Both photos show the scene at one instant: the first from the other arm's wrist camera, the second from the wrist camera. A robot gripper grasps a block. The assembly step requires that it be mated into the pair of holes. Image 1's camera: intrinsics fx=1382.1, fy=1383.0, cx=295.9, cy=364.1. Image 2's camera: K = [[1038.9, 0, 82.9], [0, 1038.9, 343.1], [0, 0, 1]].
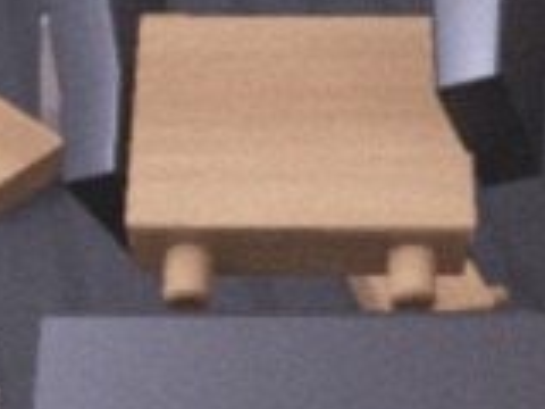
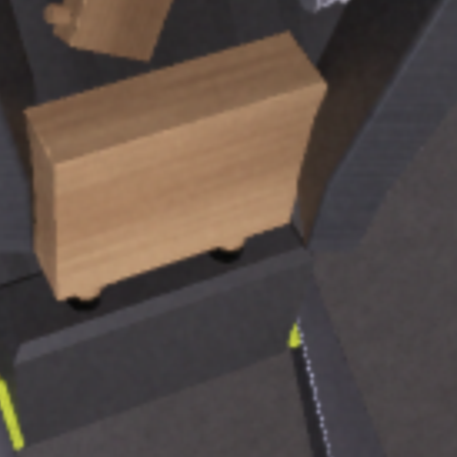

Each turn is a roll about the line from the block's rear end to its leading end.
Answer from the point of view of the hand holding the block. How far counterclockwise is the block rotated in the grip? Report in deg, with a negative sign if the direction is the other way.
22

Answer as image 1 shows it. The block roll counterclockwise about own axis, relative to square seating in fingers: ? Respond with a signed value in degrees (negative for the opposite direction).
-22

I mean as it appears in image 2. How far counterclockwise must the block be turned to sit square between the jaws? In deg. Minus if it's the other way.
-22

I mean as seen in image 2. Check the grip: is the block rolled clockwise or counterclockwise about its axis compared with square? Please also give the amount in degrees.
Counterclockwise, 22°
